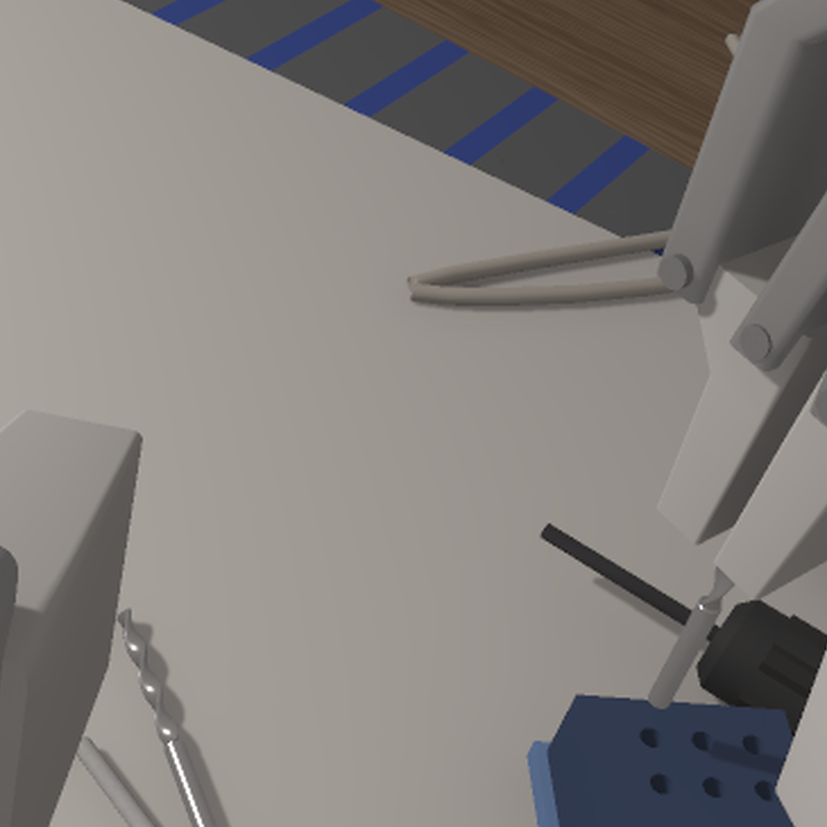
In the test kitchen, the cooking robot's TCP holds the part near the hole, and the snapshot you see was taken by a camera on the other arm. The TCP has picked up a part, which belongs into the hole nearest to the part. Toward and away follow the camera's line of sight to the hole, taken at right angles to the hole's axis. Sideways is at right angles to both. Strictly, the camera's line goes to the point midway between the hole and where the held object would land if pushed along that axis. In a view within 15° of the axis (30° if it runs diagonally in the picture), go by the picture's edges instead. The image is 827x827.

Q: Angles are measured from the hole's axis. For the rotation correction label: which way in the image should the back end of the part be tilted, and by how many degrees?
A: Right, 2°
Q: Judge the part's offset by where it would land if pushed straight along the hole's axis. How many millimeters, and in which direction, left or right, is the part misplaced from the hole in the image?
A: 2 mm, left
